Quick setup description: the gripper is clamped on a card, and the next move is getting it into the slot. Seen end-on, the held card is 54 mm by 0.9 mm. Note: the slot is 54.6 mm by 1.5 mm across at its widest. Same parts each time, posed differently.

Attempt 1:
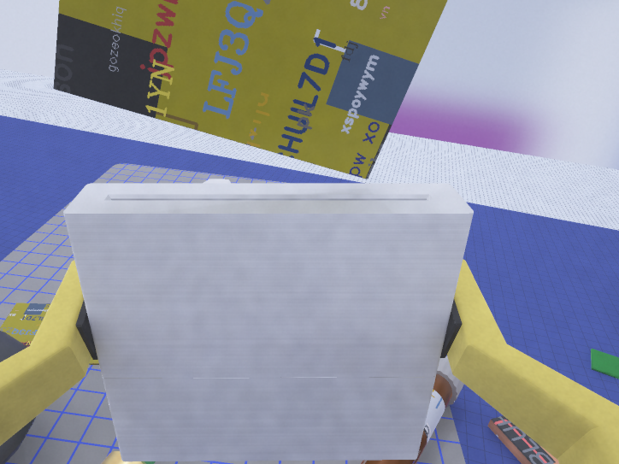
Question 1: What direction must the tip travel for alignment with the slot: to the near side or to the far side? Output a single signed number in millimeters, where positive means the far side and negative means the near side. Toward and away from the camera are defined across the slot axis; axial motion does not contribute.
-4.8
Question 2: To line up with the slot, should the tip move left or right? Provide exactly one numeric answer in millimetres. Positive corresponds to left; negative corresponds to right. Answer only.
-8.1
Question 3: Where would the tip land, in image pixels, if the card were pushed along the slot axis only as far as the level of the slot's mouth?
[222, 187]
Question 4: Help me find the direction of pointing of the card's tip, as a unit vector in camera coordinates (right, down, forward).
[-0.30, 0.80, 0.52]

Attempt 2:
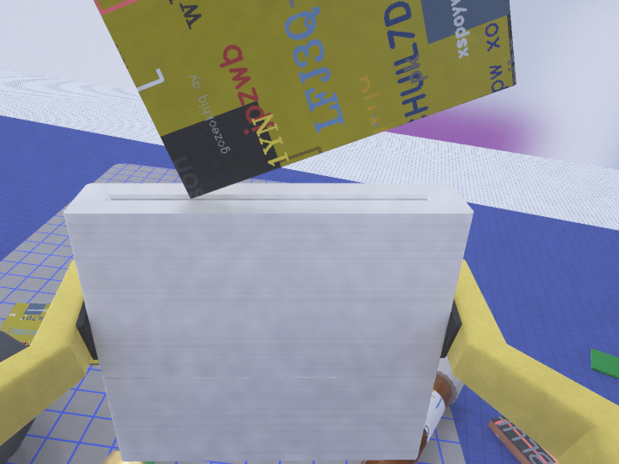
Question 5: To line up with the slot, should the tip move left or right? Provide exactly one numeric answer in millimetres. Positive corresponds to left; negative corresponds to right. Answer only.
12.2
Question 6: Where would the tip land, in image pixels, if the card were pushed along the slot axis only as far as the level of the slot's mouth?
[341, 198]
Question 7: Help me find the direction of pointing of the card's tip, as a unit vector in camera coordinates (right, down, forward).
[0.33, 0.80, 0.51]

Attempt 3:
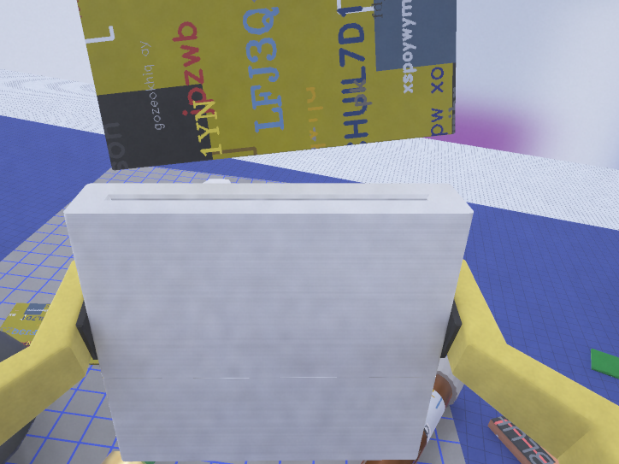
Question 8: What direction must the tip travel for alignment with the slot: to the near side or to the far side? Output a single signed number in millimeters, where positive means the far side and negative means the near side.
2.5
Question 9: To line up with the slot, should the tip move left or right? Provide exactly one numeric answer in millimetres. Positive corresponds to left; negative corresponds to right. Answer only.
2.0
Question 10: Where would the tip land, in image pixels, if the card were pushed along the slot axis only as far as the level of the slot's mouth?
[281, 203]
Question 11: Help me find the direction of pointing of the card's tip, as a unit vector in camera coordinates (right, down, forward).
[0.10, 0.94, 0.32]

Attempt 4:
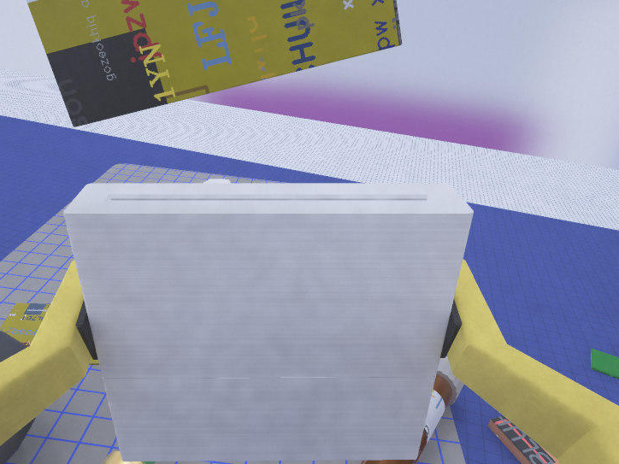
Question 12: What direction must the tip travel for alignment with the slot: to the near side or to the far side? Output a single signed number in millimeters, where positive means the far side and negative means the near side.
-4.0
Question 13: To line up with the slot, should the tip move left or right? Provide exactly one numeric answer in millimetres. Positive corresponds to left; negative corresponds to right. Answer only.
-5.5
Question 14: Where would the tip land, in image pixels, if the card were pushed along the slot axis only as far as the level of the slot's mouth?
[237, 188]
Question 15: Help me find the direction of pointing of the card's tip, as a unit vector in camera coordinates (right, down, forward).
[0.23, 0.91, 0.35]

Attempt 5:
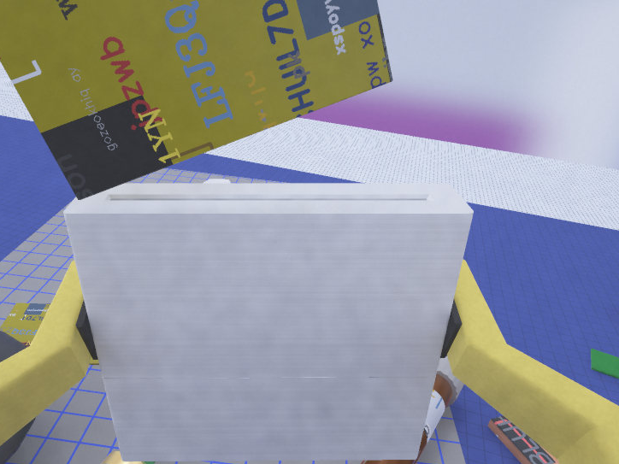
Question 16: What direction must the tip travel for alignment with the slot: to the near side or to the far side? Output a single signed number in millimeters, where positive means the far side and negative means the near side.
-0.4
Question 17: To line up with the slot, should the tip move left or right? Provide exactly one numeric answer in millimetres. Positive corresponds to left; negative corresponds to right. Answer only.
-5.2
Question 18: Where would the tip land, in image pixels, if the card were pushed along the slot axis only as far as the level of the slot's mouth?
[238, 196]
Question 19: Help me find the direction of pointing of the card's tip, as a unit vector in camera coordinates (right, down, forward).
[0.31, 0.83, 0.47]

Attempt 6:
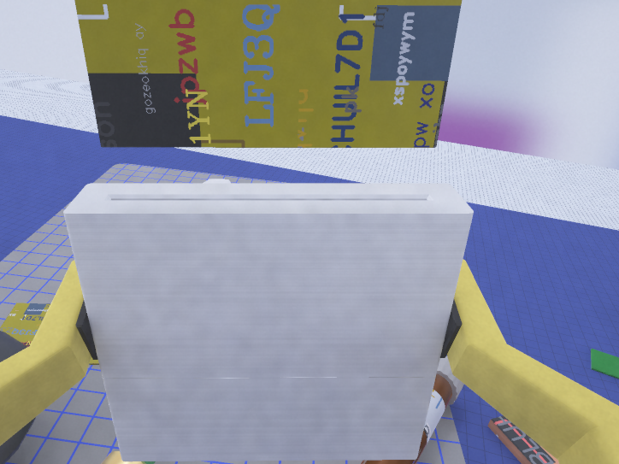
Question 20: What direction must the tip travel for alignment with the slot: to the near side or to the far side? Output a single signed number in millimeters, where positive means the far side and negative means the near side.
0.0
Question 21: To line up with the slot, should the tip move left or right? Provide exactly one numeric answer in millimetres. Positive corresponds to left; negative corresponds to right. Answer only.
0.0
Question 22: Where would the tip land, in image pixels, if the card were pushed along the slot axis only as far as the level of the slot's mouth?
[269, 197]
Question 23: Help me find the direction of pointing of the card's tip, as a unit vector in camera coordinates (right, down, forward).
[0.00, 0.86, 0.51]
